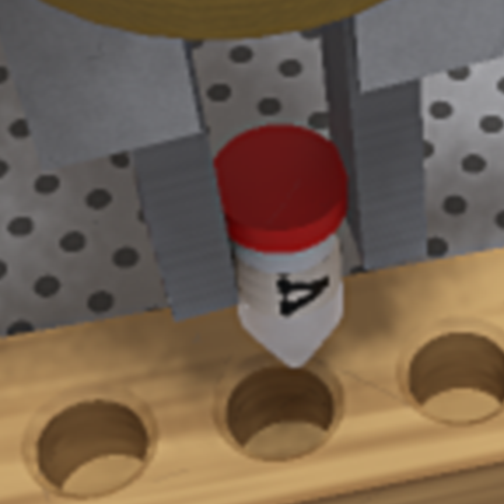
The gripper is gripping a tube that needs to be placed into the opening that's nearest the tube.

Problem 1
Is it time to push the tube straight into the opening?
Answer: No. Tilt the tube's rear end 2° left, pivoting on its tip. Move the tube 3.9 mm left and 2.4 mm closer to the camera. Then guide it straight in.
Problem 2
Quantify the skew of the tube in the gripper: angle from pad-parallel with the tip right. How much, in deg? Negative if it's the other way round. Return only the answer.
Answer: -2
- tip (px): (295, 356)
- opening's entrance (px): (278, 404)
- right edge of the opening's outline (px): (332, 395)
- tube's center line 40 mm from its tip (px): (281, 202)
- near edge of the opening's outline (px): (286, 450)
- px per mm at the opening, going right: 6.2
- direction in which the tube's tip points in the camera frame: [-0.09, 0.56, 0.83]
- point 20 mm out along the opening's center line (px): (266, 337)
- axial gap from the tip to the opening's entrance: 9.6 mm
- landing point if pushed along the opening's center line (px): (300, 388)
